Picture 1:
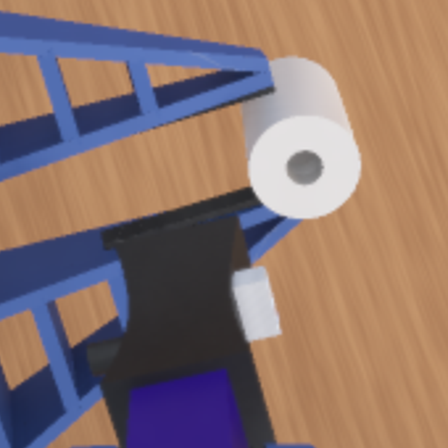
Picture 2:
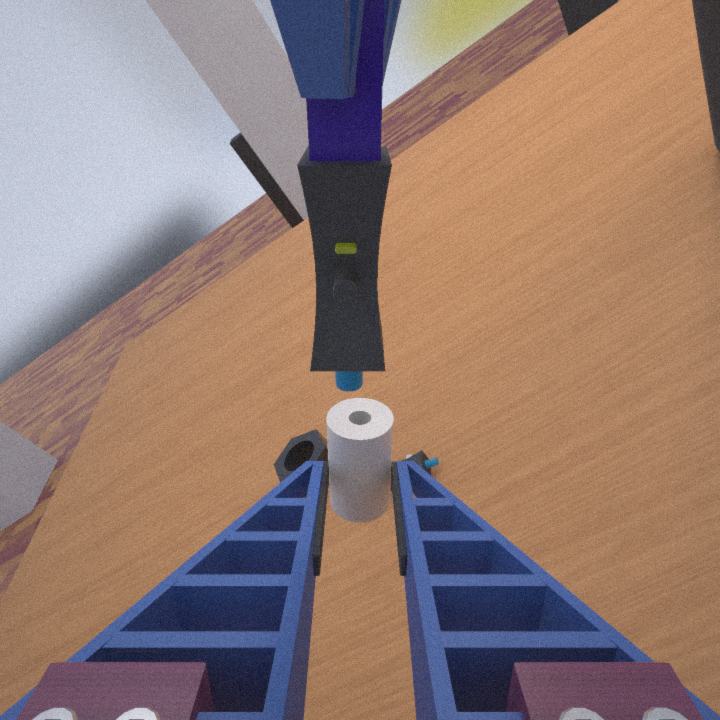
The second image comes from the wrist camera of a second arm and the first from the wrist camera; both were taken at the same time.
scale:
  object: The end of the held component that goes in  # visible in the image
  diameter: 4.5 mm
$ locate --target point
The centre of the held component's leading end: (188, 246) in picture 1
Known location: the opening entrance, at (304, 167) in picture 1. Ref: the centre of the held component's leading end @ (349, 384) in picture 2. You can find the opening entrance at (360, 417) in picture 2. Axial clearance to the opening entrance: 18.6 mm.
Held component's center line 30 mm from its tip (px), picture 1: (190, 387)
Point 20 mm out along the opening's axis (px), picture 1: (320, 235)
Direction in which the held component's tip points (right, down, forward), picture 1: [0.00, -0.39, 0.92]
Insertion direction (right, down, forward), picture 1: [0.00, -0.39, 0.92]
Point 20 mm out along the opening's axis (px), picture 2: (360, 333)
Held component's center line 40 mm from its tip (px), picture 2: (345, 115)
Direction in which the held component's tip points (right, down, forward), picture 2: [0.00, 0.85, 0.52]
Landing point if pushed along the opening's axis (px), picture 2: (350, 467)
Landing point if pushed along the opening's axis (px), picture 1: (187, 182)
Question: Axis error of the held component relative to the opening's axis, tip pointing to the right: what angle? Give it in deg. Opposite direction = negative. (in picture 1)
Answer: 0.0
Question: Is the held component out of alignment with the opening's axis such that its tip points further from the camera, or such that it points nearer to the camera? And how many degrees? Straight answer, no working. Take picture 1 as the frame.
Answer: 0.0°
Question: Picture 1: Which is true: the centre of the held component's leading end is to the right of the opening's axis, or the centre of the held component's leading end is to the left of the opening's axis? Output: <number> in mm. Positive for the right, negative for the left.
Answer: -14.8
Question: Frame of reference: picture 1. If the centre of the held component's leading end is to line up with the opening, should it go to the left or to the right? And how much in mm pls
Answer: Right, 14.8 mm
